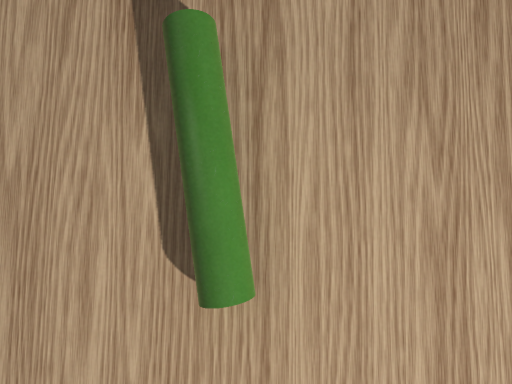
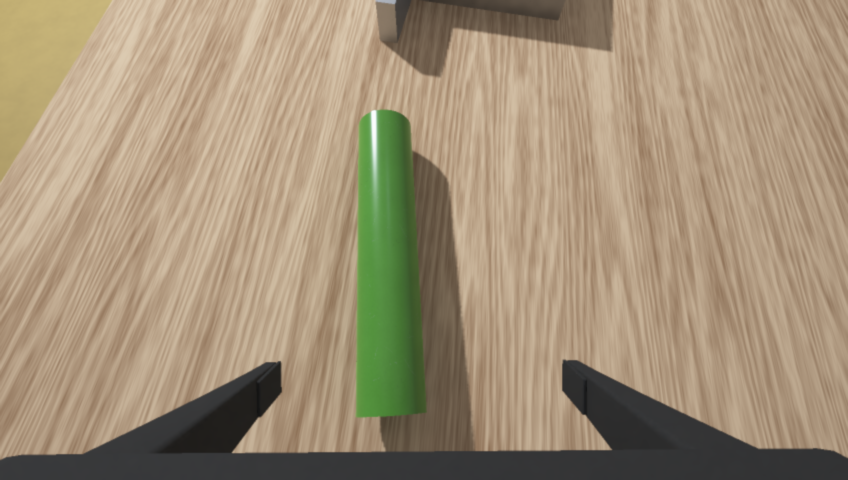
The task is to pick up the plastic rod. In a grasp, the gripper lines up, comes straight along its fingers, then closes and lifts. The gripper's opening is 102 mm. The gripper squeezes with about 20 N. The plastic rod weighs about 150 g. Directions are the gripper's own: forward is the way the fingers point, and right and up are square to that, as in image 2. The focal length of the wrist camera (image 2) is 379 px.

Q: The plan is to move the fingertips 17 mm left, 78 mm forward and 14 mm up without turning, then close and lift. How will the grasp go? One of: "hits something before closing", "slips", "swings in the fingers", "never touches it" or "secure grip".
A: secure grip
